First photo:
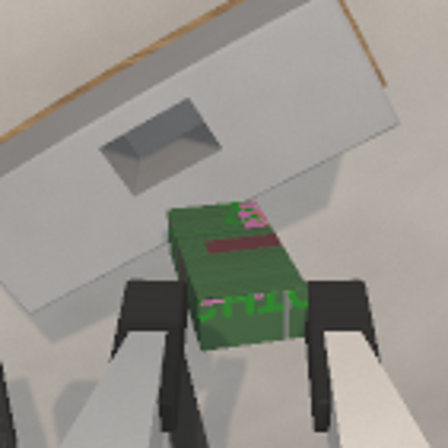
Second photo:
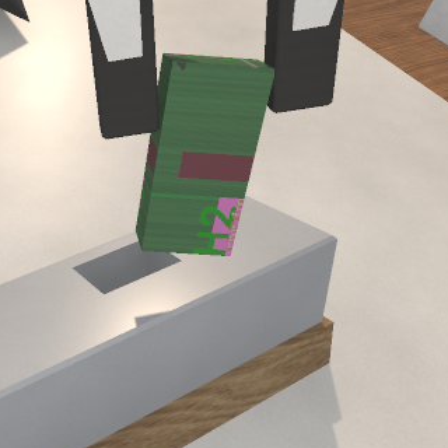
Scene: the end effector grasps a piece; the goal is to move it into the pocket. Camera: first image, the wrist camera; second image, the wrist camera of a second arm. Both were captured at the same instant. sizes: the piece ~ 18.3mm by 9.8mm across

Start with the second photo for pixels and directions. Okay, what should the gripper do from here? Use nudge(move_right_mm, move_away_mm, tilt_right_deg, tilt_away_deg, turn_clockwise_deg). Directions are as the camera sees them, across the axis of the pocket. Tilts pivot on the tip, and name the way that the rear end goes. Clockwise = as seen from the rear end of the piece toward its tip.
nudge(-12.2, 10.7, -9, -7, -29)
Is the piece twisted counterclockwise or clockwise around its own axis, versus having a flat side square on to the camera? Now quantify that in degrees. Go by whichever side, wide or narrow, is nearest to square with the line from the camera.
16° counterclockwise
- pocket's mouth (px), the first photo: [160, 148]
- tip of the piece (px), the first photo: [212, 225]
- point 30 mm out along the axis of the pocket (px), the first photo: [153, 219]
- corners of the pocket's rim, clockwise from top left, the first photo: [98, 148], [188, 97], [222, 149], [134, 196]
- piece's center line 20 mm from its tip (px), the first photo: [232, 271]
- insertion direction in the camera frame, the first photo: [-0.05, -0.55, 0.83]
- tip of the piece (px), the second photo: [181, 243]
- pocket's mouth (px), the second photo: [126, 264]
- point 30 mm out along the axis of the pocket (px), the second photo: [122, 147]
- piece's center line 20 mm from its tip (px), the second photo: [199, 151]
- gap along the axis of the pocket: 12.2 mm
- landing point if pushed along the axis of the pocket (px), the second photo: [180, 290]
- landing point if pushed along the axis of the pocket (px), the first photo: [211, 197]
